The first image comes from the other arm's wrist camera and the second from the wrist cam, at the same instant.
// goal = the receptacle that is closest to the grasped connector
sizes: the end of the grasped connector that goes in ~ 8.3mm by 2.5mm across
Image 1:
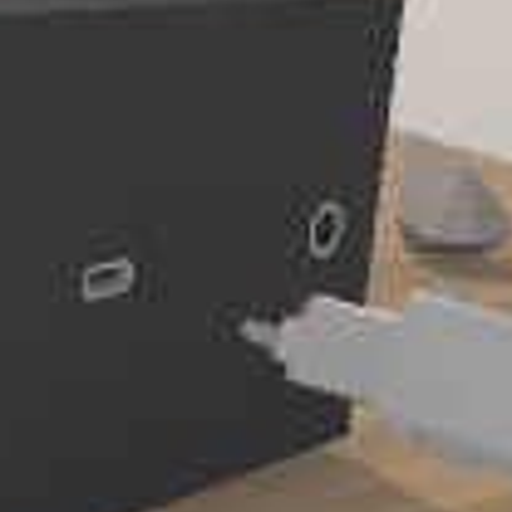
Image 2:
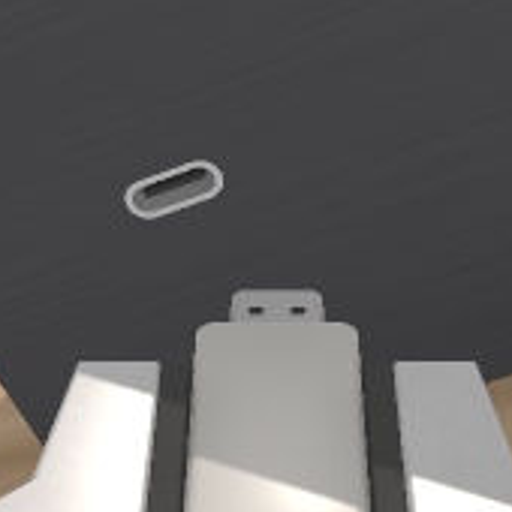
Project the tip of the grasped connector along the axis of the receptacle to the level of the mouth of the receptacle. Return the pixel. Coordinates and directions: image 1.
(148, 300)

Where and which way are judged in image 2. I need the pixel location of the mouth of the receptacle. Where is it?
(173, 189)

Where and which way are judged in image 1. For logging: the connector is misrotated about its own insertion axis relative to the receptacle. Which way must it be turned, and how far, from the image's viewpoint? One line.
counterclockwise 23 degrees

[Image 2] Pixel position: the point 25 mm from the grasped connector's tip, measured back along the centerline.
(277, 493)

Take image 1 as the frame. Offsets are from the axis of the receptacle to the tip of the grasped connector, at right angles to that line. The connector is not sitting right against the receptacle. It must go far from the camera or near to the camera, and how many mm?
Near to the camera, by 10 mm.

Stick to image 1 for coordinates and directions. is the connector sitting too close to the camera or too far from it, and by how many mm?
too far from the camera, 10 mm

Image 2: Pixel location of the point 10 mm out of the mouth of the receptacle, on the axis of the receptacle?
(167, 246)

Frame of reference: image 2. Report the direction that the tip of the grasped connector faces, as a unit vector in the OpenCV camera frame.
[0.00, -0.57, 0.82]

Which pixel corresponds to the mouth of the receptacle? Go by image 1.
(107, 279)

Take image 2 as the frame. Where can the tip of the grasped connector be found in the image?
(277, 299)

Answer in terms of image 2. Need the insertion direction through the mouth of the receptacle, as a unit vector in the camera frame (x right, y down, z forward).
[0.00, -0.57, 0.82]

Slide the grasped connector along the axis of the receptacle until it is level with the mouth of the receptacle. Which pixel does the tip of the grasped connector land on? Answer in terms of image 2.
(277, 193)

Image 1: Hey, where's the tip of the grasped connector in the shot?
(257, 332)

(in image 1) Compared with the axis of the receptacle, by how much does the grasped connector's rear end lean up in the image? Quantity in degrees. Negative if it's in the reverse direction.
0

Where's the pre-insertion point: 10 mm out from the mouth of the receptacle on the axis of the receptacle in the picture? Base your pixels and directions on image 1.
(168, 297)
